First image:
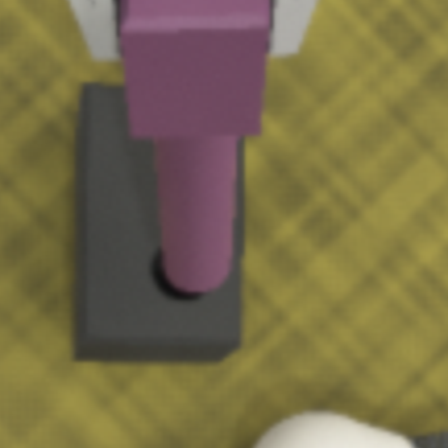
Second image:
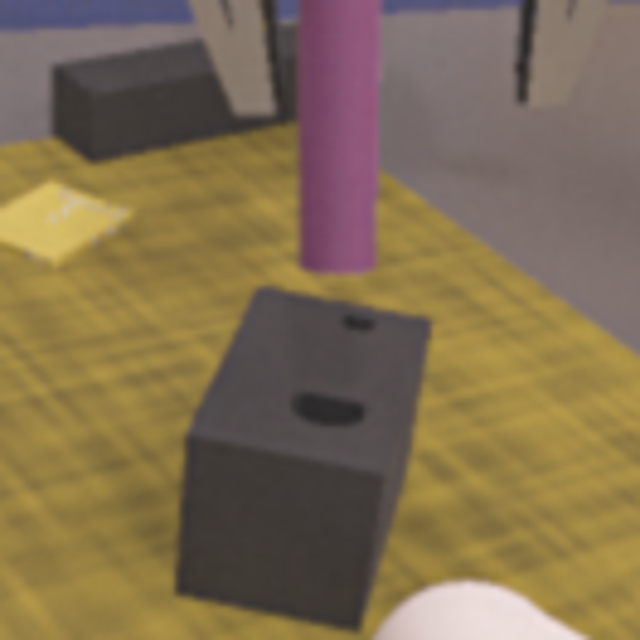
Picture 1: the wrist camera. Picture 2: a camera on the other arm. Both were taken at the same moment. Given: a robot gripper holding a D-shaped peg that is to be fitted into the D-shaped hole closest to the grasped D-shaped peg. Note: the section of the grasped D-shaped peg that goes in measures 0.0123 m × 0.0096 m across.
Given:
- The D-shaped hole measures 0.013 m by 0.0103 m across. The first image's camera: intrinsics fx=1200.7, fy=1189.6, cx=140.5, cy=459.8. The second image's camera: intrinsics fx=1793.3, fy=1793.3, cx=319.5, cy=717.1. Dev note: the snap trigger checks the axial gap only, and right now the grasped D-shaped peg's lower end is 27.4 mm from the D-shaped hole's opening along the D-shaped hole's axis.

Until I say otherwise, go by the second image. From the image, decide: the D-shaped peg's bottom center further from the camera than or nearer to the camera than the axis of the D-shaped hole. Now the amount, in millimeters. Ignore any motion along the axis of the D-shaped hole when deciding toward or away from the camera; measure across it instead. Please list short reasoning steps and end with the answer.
The second image: bottom at [336, 266], D-shaped hole at [328, 404]
The first image: bottom at [197, 261], D-shaped hole at [183, 269]
Let g be the gap along the axis, d the offset away from the second image's camera, and s the offset to the right in the second image
s ≈ -1.5 mm
In the second image it looks 21.6 mm out along the axis: 0.86 g + 0.51 d = 21.6
In the first image it looks 1.4 mm across the axis (right is positive): -0.65 d + 0.76 s = 1.4
Solving: g = 27.4 mm, d = -3.9 mm
Answer: nearer, 3.9 mm
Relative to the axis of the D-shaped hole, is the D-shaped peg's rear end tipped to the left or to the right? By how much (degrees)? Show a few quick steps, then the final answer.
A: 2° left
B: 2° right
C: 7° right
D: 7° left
Bottom at [336, 266]
30 mm back along its center line: [339, 66]
If it were straight, that would be at [360, 80]
The difference has a component of 23.2 px to the left
At about 6.68 px/mm, that's 23.2 / 6.68 = 3.5 mm
Its rear end leans asin(3.5 / 30) = 7° that way, so its bottom points to the right
Answer: D
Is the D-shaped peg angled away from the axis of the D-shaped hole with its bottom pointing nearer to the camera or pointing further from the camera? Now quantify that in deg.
nearer, 14°
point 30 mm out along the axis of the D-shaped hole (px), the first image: [205, 237]
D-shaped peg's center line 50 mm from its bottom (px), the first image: [195, 114]
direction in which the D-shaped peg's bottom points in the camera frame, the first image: [0.05, 0.26, 0.96]
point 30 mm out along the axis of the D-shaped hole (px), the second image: [349, 241]
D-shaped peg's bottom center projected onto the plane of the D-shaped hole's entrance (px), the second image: [317, 415]
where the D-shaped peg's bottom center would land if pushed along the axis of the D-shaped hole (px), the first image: [178, 288]
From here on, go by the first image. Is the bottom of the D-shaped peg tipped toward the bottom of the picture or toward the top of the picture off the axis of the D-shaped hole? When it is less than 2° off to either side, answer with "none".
down
